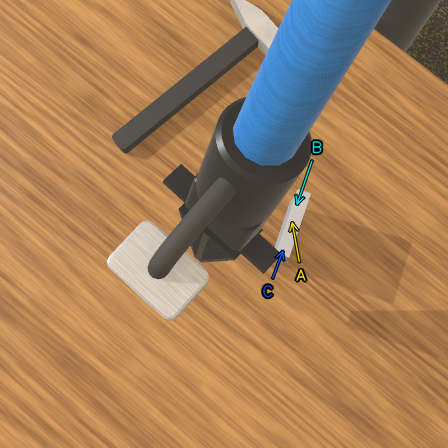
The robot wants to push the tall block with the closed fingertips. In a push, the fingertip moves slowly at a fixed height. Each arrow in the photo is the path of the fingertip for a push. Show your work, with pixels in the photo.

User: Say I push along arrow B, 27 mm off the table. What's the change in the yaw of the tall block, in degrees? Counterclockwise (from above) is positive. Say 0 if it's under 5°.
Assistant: Center of mass: (289, 229)
Path: (312, 160) to (297, 204)
The line of the push goes through the center of mass.
That leaves almost no lever to turn it.
Answer: 0
